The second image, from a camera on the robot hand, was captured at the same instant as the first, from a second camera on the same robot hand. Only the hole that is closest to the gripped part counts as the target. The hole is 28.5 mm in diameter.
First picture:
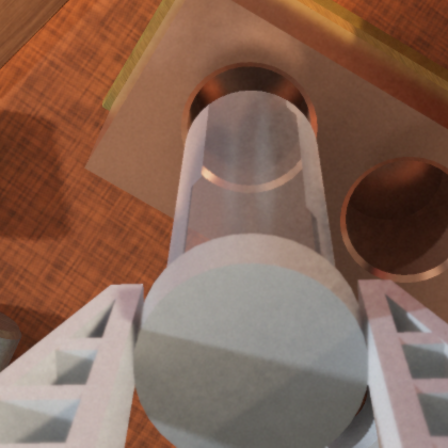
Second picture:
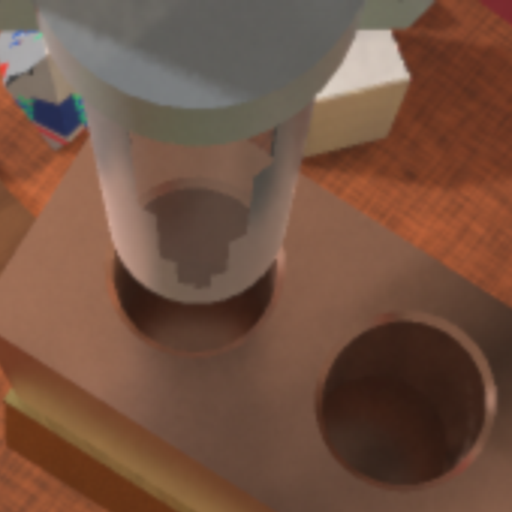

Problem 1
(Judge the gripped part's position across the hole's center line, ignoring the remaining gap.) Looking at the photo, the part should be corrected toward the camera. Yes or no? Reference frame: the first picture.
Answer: No

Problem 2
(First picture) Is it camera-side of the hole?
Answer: Yes.

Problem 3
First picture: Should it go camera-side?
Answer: No.

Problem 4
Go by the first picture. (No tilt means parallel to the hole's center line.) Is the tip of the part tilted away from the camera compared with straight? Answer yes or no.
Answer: no

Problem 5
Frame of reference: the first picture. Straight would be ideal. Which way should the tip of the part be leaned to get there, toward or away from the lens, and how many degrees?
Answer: Away from the lens, 4°

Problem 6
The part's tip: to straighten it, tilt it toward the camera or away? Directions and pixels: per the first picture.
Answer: Away, by 4°.
